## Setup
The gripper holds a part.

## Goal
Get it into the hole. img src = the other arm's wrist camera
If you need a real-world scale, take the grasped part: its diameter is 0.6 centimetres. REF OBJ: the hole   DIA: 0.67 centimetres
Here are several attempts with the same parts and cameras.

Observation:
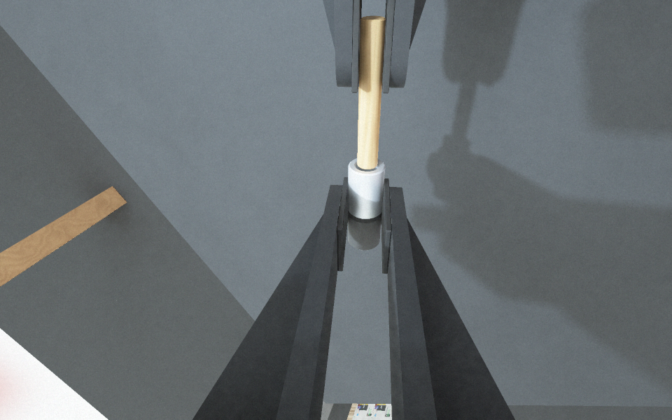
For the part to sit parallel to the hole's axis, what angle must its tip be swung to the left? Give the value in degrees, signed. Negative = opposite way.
0.1
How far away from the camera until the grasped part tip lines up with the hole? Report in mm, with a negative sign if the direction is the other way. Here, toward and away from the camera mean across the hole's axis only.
0.2
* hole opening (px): [366, 165]
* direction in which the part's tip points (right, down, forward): [0.02, 0.80, 0.59]
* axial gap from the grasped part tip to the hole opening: 0.2 mm

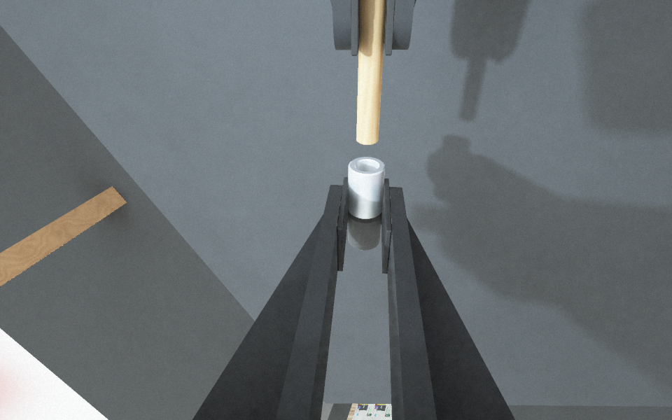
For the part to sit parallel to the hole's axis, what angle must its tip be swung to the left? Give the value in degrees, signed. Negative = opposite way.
-0.1
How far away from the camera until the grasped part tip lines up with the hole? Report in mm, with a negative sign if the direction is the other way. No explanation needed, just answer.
4.0
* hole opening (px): [366, 165]
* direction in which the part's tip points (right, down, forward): [0.01, 0.83, 0.55]
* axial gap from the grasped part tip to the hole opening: 9.8 mm

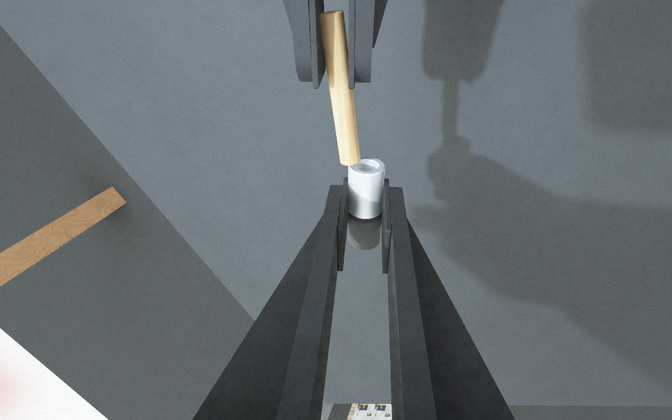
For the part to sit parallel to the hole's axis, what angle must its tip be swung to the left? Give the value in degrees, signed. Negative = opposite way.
7.4
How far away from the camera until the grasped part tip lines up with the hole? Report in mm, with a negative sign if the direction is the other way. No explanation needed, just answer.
1.0
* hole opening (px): [366, 165]
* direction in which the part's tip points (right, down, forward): [0.14, 0.82, 0.55]
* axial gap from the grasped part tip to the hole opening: 1.7 mm

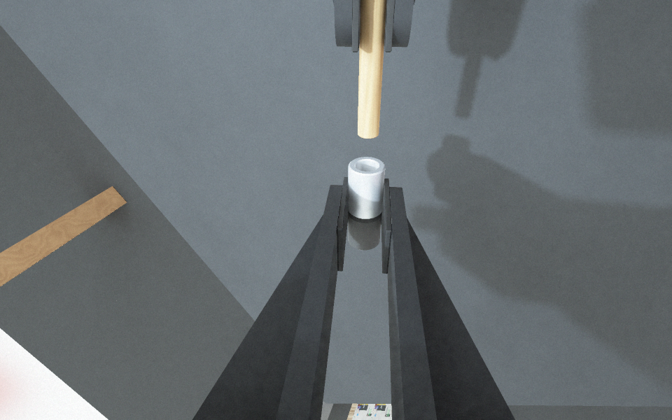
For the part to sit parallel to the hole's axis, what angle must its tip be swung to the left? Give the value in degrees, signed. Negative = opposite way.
0.0
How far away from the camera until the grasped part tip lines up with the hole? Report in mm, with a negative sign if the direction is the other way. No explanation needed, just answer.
0.0
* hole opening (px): [366, 165]
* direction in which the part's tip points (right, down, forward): [0.01, 0.80, 0.60]
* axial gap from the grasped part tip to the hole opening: 9.9 mm

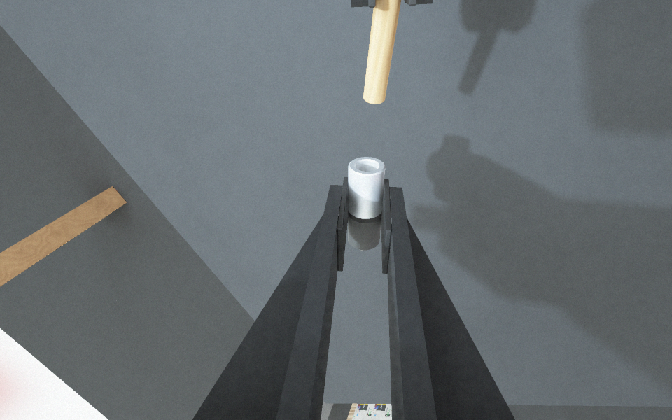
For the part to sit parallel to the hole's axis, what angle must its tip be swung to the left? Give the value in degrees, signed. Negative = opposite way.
-4.6
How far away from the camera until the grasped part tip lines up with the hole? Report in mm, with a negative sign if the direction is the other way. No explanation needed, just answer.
-3.2
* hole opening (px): [366, 165]
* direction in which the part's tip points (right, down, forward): [-0.05, 0.67, 0.74]
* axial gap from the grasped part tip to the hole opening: 19.0 mm

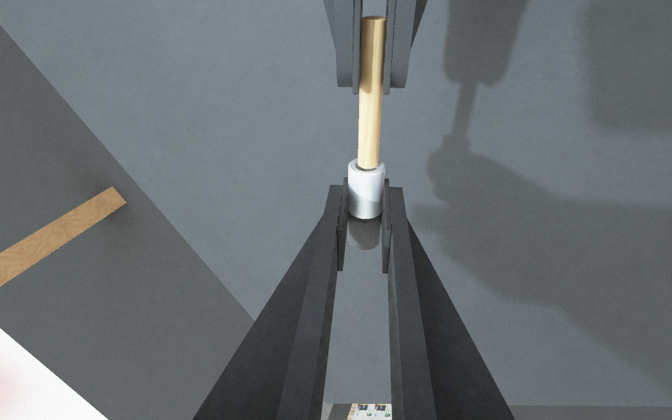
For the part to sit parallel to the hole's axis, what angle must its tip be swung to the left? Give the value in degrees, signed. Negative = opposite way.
0.1
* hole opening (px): [366, 165]
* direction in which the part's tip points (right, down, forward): [0.02, 0.80, 0.60]
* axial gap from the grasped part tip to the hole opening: 0.2 mm

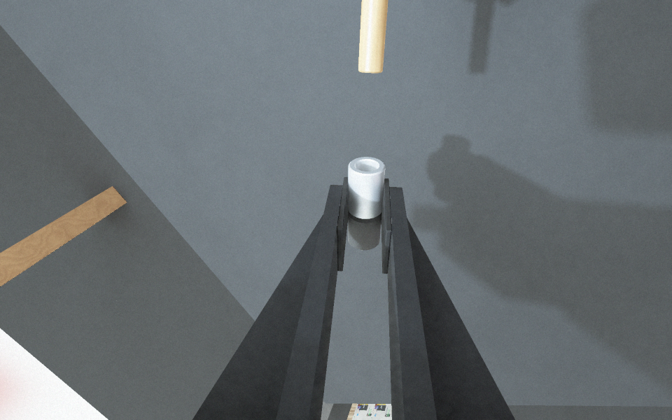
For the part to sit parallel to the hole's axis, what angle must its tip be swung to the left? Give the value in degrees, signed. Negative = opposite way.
-1.4
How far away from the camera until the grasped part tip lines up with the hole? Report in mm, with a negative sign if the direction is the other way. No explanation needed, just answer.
3.7
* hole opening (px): [366, 165]
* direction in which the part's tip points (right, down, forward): [-0.03, 0.91, 0.42]
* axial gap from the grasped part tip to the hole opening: 28.1 mm
